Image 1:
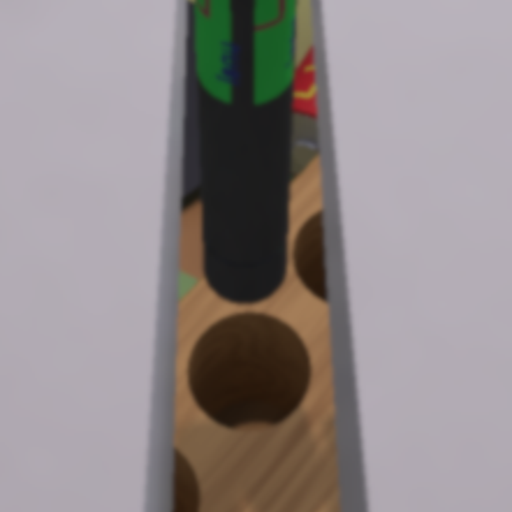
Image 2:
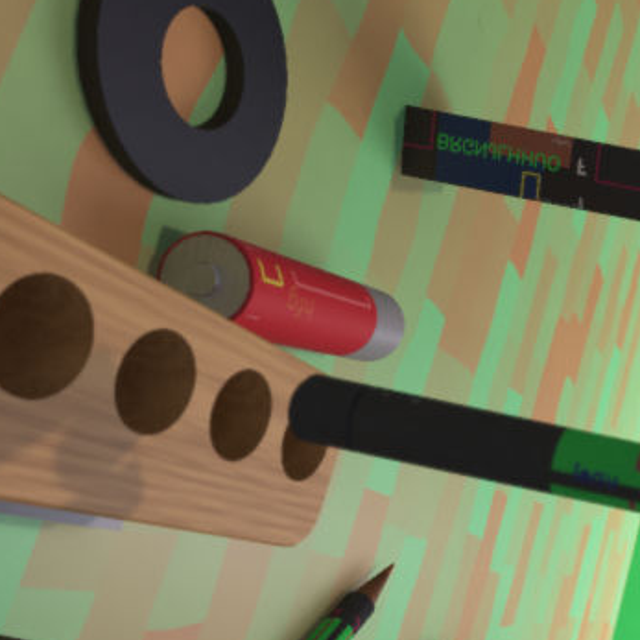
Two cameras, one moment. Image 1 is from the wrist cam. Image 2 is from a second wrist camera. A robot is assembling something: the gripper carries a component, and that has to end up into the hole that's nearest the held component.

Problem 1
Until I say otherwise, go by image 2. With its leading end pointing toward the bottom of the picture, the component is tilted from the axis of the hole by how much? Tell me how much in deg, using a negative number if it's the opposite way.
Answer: -1
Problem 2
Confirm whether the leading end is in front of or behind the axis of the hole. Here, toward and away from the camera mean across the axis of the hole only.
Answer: behind
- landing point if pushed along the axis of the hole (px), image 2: [161, 377]
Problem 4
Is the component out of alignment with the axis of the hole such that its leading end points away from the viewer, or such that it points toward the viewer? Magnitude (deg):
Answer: 0°
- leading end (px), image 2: [304, 406]
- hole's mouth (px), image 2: [157, 382]
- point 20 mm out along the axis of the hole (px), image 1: [247, 285]
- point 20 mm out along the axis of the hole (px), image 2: [288, 408]
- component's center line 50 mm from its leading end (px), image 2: [631, 476]
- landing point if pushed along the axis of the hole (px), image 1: [247, 362]
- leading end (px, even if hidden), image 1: [245, 269]
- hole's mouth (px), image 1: [249, 369]
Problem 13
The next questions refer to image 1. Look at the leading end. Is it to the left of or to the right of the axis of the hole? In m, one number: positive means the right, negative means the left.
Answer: 0.000
